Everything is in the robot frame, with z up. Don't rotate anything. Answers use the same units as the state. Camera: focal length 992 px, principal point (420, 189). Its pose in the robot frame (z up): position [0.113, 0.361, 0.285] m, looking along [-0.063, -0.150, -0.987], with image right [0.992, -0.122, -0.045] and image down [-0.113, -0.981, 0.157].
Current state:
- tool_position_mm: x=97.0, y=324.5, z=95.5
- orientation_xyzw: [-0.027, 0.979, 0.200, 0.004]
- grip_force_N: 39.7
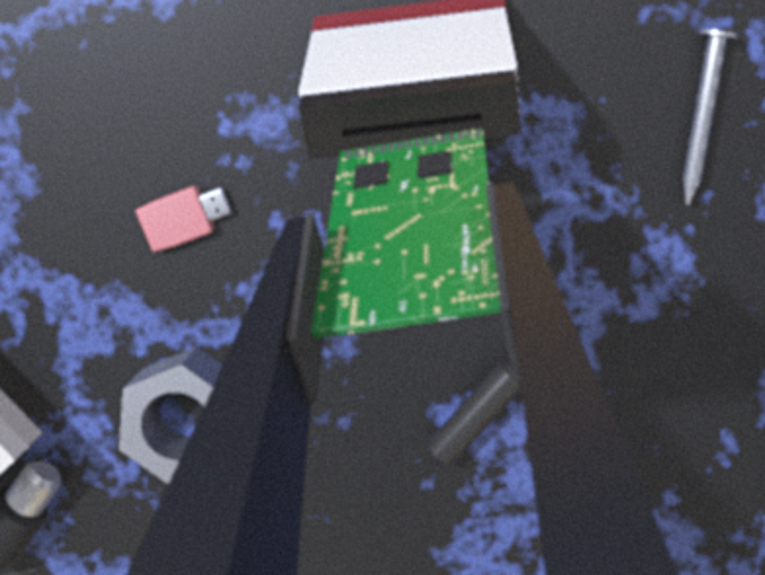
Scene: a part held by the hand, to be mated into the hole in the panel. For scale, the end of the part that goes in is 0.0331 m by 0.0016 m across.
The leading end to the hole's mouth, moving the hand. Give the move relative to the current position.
x=0.0, y=3.4, z=-8.0
